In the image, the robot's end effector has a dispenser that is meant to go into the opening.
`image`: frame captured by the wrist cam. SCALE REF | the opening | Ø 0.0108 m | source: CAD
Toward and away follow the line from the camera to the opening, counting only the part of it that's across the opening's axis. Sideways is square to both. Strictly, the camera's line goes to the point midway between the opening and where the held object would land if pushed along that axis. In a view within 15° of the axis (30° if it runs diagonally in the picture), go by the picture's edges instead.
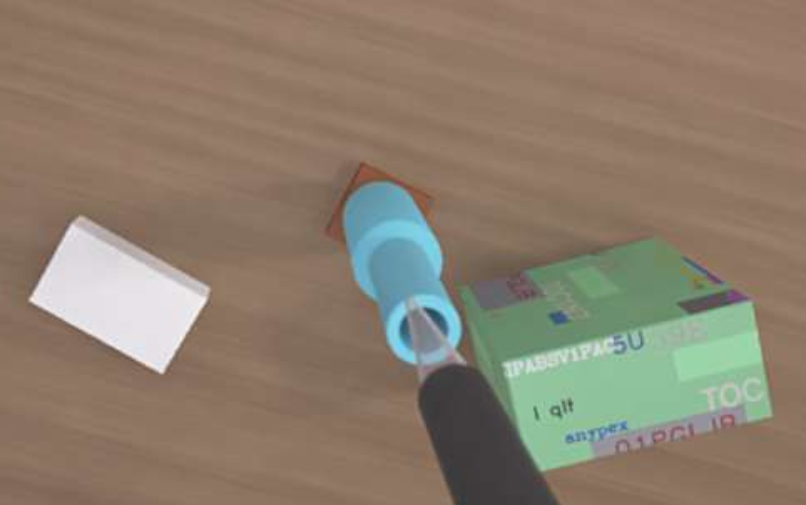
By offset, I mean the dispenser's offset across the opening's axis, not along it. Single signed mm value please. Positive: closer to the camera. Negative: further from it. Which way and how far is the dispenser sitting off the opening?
9.4

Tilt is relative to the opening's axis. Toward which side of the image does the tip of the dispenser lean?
Left

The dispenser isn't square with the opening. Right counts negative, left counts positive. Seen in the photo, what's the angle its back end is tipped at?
-2°

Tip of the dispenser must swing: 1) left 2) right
2
